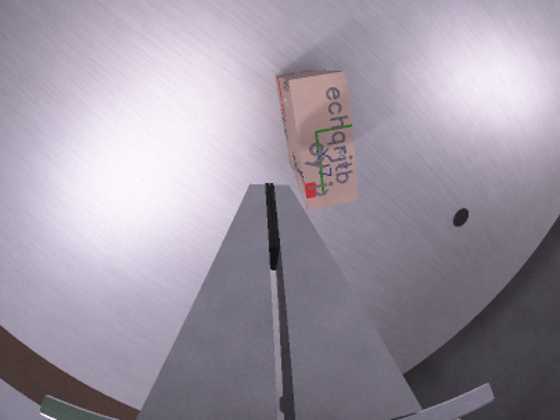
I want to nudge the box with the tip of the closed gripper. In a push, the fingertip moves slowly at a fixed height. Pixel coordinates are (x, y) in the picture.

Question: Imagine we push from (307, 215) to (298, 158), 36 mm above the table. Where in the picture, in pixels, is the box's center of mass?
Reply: (311, 128)

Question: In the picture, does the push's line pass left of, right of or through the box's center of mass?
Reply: Left of it

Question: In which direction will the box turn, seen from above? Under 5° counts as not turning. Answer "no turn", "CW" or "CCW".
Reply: CW
